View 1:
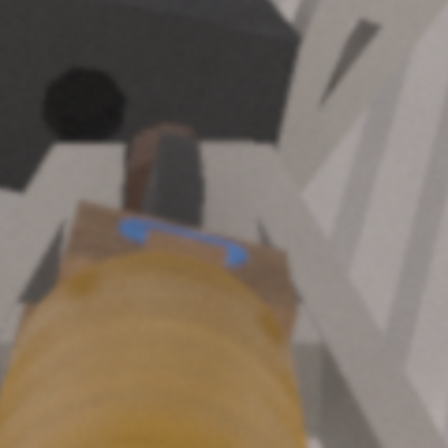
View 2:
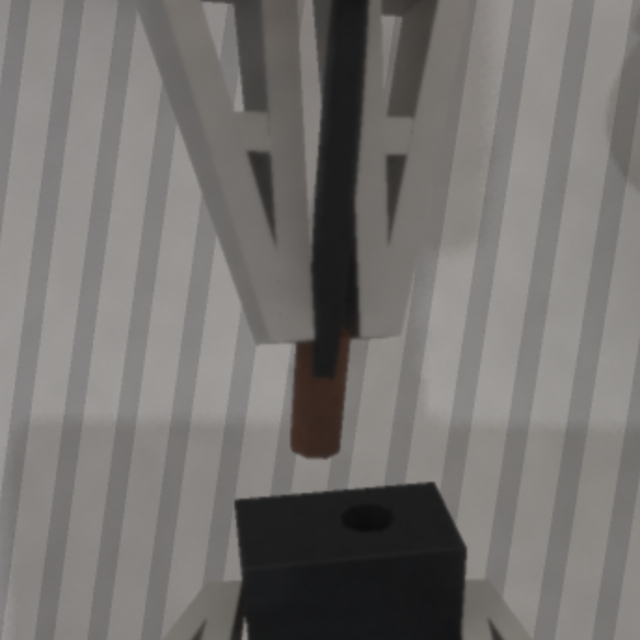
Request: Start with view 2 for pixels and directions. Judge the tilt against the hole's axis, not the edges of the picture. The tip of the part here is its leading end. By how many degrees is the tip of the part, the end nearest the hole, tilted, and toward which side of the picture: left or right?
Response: 6° to the left
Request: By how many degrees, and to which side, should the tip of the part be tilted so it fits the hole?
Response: 6° to the right
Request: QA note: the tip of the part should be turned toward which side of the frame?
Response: Right
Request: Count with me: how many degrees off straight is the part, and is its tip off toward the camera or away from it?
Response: 2 degrees, away from the camera.
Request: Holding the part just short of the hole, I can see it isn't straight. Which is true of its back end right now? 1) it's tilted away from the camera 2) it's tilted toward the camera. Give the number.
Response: 2
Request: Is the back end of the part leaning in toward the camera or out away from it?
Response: toward
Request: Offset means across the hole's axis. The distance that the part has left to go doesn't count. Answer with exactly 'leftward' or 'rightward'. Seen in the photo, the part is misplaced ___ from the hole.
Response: leftward
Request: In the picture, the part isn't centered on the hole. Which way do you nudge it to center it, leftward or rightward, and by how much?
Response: Rightward, 5 mm
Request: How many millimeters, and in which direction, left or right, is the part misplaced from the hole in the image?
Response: 5 mm, left
